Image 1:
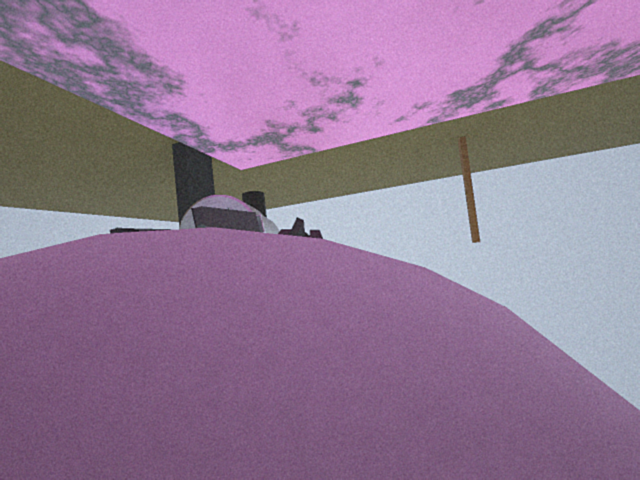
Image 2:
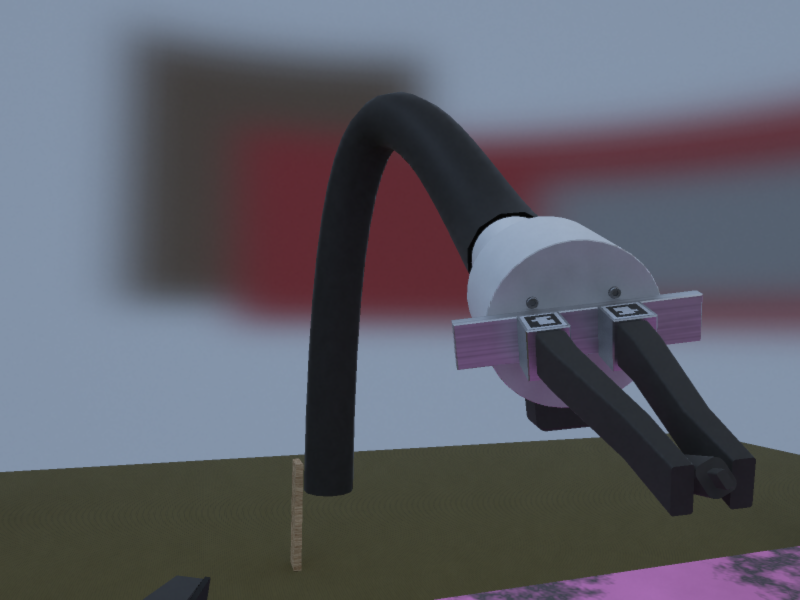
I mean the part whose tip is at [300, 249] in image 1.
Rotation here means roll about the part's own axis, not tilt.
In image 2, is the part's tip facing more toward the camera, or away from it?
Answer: Toward

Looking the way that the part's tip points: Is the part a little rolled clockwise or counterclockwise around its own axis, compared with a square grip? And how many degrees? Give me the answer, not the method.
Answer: Clockwise, 22°

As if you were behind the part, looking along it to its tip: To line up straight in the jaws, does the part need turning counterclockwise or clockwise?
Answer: Counterclockwise

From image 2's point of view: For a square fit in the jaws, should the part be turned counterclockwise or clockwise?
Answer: Clockwise
